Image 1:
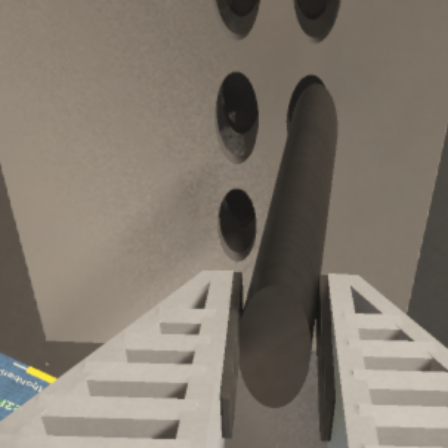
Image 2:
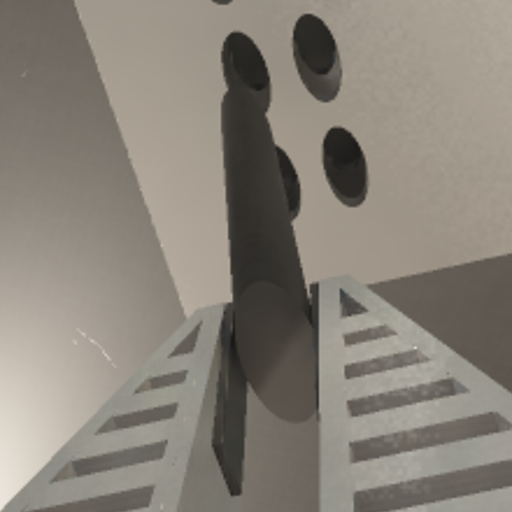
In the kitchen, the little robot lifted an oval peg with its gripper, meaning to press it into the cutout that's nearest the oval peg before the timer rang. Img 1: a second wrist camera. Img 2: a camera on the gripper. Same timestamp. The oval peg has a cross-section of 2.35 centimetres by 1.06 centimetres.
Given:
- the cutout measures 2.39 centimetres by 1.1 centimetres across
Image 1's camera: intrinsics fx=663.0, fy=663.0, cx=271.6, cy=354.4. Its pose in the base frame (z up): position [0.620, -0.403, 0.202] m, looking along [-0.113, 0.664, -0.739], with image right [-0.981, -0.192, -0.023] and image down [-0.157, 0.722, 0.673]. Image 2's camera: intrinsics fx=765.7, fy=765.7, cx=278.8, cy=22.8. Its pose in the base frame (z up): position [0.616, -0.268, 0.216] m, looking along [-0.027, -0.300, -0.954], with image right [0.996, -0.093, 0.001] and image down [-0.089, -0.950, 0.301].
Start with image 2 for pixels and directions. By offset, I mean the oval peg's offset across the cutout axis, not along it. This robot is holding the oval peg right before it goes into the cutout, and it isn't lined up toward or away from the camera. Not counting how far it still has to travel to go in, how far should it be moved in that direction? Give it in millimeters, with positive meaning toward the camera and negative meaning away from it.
+5.5 mm

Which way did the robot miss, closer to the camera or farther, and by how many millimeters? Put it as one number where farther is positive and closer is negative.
+5.5 mm

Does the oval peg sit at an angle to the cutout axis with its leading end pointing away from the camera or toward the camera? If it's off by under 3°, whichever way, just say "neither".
neither
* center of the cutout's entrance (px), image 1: (308, 123)
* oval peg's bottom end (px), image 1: (313, 136)
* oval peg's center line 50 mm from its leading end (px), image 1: (290, 264)
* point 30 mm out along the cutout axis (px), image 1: (310, 180)
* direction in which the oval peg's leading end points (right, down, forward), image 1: [0.12, -0.67, 0.73]
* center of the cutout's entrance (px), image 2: (246, 75)
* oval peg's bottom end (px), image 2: (247, 133)
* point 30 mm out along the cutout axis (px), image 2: (240, 128)
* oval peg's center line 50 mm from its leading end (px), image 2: (266, 260)
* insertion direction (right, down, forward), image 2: [0.00, -0.30, 0.95]
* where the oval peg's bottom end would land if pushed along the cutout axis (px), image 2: (251, 97)
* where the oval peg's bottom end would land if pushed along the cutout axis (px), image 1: (311, 100)
